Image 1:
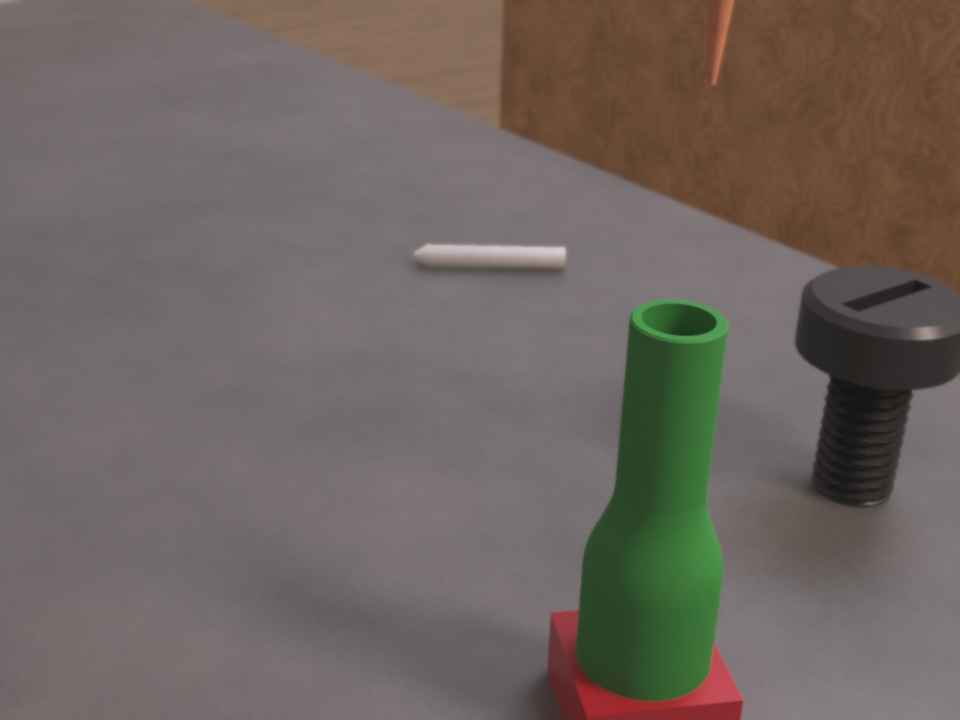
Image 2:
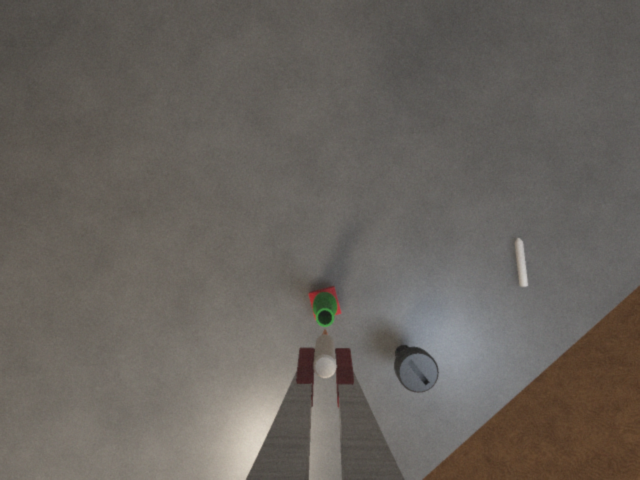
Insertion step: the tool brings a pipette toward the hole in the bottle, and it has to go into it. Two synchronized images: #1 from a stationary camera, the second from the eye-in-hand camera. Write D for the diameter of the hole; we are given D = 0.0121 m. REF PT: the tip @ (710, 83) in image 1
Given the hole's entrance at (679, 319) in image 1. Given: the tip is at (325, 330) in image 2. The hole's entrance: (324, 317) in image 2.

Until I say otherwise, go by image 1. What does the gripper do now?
It's lined up and straight, so push it straight in.

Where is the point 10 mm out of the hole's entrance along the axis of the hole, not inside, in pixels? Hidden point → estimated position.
(685, 262)

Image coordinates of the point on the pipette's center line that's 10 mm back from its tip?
(718, 14)

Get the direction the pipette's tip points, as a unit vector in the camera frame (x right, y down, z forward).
[-0.03, 0.88, 0.47]

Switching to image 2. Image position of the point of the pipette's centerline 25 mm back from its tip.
(325, 340)

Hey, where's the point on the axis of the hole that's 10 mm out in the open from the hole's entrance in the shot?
(324, 320)

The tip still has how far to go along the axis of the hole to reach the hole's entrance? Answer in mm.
38.5 mm

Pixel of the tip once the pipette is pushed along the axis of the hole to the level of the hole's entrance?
(325, 318)

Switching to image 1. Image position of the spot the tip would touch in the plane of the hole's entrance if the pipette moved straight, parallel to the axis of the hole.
(684, 319)
